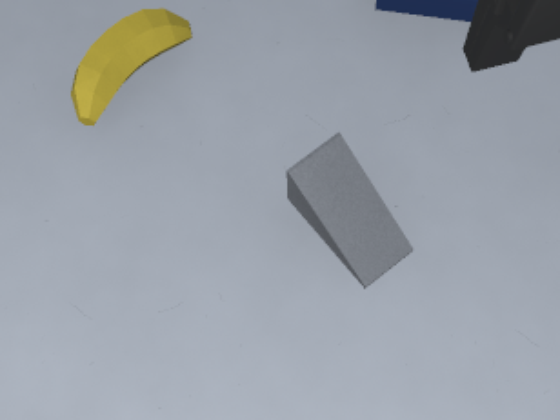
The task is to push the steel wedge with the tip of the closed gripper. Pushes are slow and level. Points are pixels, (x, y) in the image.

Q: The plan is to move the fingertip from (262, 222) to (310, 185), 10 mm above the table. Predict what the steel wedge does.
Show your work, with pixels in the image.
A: In the image, it goes mostly right.
The center of mass is at (340, 203).
The push's line passes above the center of mass.
Pushing right, above the center of mass, turns it clockwise.
Answer: It slides, and turns clockwise by about 30° (seen from above).
